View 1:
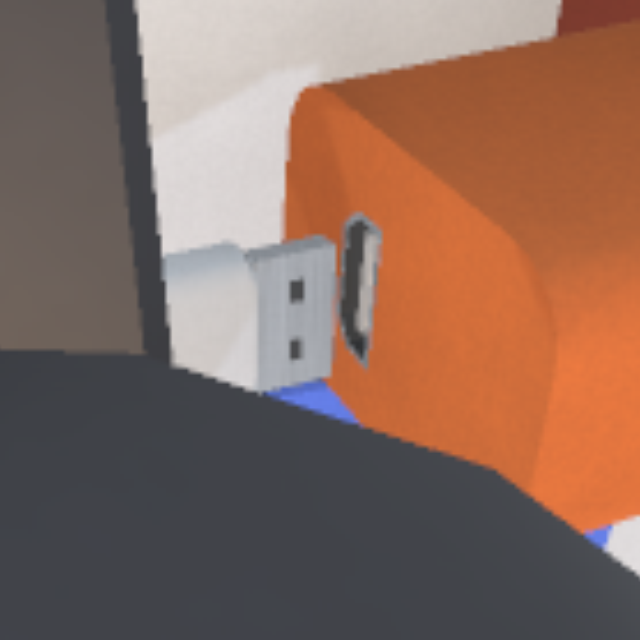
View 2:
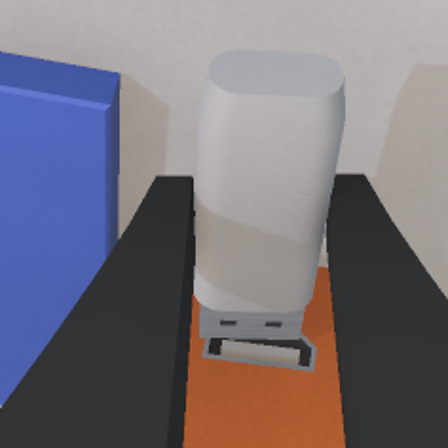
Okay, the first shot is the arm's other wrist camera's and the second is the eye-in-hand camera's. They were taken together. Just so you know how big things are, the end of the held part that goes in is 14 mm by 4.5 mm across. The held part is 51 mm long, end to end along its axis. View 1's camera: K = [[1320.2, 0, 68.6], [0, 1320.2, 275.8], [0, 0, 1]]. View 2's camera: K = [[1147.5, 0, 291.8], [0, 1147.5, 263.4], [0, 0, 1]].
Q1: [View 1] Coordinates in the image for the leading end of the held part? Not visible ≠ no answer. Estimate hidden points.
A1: (323, 301)

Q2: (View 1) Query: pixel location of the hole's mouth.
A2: (357, 285)

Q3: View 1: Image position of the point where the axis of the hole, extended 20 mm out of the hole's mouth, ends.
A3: (165, 333)

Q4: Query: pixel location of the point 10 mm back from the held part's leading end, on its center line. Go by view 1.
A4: (231, 322)

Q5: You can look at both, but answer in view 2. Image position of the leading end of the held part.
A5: (249, 326)

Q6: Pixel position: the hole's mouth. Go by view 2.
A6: (260, 345)

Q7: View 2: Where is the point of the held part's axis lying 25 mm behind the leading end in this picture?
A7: (260, 219)

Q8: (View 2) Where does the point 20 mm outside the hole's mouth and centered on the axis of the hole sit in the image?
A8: (265, 262)

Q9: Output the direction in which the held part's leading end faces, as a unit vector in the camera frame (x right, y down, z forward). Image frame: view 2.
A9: [-0.09, 0.57, 0.82]

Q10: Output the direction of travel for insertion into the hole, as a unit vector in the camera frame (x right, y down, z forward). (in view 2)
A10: [-0.05, 0.59, 0.80]

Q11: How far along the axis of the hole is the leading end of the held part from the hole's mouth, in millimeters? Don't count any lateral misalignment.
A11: 2.8 mm

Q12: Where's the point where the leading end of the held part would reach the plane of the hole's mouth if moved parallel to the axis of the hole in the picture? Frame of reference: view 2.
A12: (248, 336)

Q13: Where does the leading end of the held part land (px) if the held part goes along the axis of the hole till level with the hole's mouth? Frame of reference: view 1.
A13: (349, 295)

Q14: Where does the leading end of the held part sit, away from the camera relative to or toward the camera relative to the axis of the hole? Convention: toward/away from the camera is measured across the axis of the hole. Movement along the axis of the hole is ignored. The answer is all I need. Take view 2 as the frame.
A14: away

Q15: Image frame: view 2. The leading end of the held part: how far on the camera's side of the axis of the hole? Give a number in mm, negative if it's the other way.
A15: -1.4

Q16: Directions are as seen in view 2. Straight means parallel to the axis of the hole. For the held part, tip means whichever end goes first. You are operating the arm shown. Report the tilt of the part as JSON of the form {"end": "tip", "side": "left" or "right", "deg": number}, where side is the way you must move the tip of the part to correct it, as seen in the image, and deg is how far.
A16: {"end": "tip", "side": "right", "deg": 2}

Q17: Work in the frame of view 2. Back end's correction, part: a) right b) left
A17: b

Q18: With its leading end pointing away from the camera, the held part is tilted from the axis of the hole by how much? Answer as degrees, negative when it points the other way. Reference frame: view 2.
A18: +1

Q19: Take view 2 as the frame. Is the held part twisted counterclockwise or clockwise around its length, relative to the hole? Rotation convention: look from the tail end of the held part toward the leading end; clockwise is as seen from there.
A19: counterclockwise
